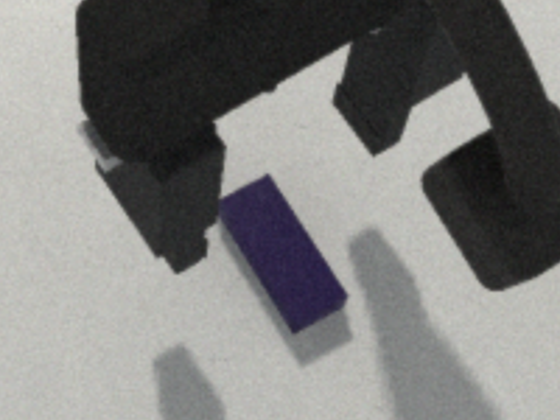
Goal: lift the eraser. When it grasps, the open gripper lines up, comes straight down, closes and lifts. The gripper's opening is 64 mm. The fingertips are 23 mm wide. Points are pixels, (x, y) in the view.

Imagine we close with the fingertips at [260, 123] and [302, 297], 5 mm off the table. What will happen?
A finger hits the eraser on the way in.
